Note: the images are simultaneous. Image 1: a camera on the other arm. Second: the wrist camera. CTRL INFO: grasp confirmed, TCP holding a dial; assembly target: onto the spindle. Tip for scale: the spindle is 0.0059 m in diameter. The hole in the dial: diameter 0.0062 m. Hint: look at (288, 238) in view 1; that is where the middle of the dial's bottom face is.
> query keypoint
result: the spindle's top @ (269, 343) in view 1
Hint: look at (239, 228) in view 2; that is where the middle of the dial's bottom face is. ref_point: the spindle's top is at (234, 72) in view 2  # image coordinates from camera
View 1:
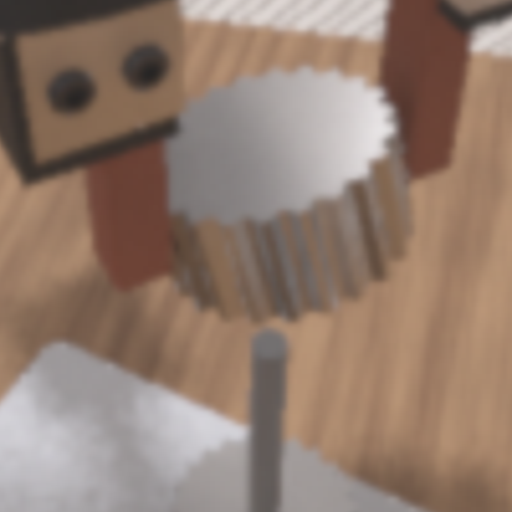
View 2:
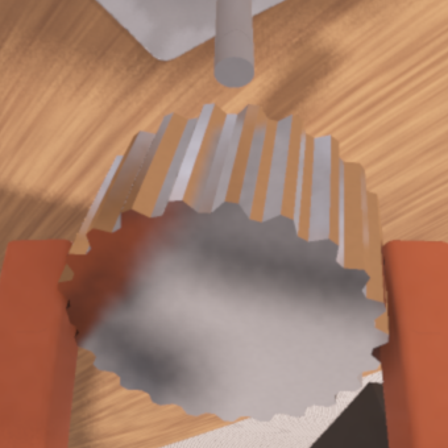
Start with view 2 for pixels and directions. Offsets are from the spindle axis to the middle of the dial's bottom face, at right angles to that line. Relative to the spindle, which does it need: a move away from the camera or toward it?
toward
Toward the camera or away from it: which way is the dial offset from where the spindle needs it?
Away
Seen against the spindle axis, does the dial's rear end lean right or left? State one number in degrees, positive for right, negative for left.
-8
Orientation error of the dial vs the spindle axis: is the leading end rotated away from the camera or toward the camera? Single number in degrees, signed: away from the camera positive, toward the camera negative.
13
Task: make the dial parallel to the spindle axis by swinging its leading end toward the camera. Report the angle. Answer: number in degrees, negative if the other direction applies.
13
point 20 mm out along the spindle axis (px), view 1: (272, 255)
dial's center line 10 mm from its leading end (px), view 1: (272, 180)
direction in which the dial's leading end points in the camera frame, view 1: [0.29, 0.79, 0.54]
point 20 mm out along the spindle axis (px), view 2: (234, 174)
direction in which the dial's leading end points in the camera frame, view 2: [0.14, -0.74, 0.66]
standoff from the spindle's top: 26 mm
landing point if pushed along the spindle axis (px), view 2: (238, 87)
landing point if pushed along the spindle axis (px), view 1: (282, 355)
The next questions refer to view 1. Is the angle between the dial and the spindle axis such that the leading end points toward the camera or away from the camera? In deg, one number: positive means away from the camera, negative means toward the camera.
-7
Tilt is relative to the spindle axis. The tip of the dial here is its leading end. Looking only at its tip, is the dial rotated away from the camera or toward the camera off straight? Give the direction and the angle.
Toward the camera, 7°
